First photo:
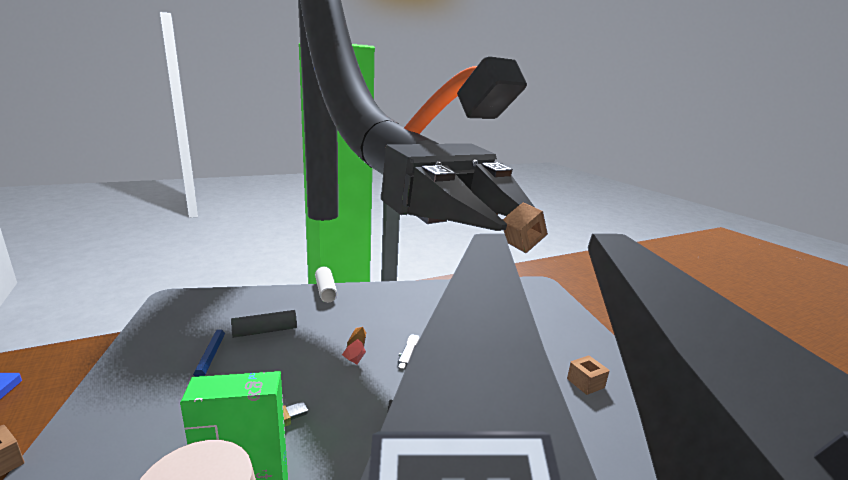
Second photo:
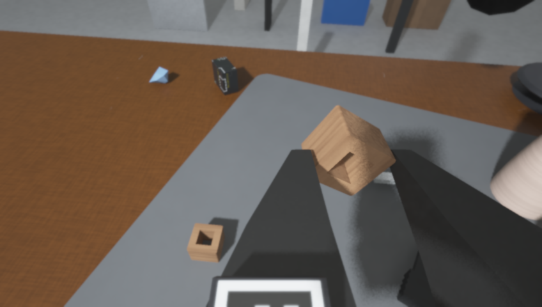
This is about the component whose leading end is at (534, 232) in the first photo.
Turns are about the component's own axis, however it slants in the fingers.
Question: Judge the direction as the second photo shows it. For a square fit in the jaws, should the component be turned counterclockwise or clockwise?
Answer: Counterclockwise

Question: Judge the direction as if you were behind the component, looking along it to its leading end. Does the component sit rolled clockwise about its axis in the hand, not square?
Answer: Yes

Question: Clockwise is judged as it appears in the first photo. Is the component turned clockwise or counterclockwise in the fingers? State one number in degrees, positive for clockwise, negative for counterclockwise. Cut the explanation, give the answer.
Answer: -31.9

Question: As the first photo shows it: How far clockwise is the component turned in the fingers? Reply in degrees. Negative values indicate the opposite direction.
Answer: -31.9
